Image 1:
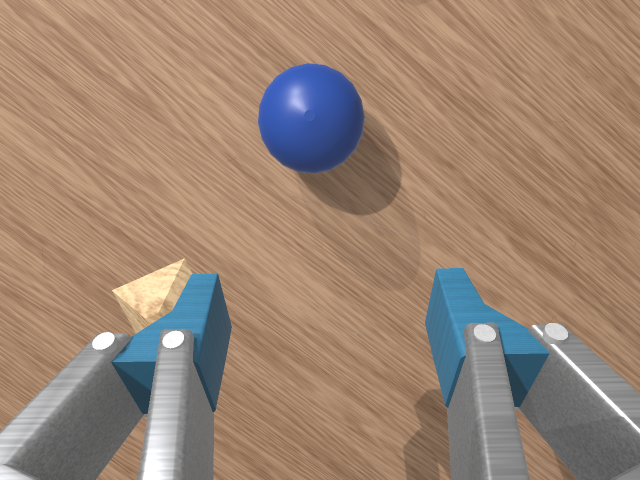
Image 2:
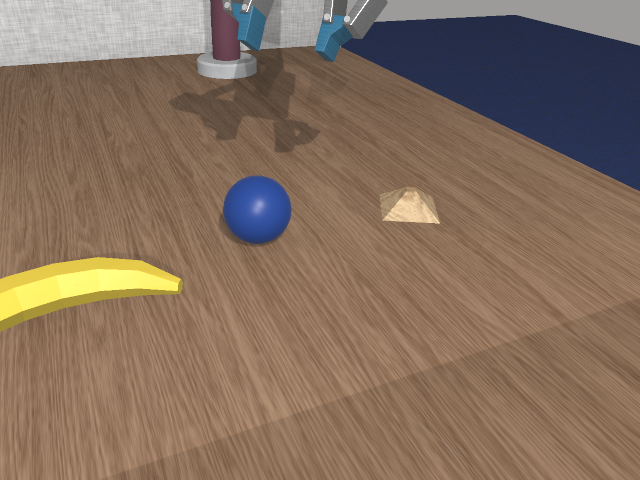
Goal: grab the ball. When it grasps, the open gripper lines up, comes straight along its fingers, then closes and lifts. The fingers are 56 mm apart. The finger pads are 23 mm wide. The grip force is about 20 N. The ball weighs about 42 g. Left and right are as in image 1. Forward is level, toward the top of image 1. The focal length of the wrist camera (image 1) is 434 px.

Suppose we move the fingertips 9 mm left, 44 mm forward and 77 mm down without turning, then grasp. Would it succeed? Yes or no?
No

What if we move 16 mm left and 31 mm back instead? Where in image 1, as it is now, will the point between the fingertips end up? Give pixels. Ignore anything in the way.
(269, 401)

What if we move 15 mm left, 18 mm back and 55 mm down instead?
(288, 297)
